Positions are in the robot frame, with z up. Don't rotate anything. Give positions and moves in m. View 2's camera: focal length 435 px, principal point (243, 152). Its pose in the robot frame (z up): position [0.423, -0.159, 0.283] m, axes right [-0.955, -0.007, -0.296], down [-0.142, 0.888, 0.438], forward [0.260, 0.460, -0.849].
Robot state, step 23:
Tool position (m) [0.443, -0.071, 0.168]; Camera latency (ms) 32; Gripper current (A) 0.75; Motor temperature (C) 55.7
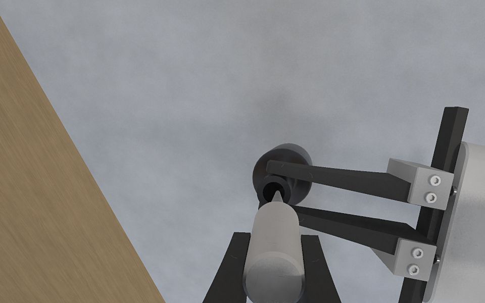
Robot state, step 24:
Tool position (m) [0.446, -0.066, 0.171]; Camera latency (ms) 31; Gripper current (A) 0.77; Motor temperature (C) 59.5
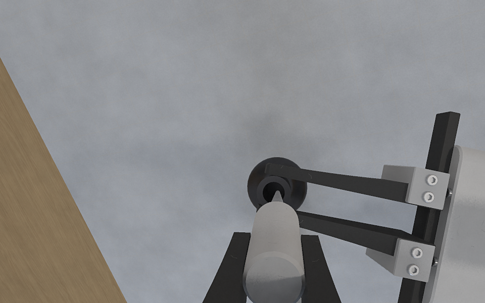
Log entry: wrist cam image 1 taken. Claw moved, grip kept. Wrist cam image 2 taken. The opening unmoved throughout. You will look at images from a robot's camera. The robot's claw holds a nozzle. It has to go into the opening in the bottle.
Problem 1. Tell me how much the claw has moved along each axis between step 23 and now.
[0.003, 0.005, 0.003]
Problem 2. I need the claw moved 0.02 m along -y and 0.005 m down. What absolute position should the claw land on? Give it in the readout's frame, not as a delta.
[0.446, -0.086, 0.166]
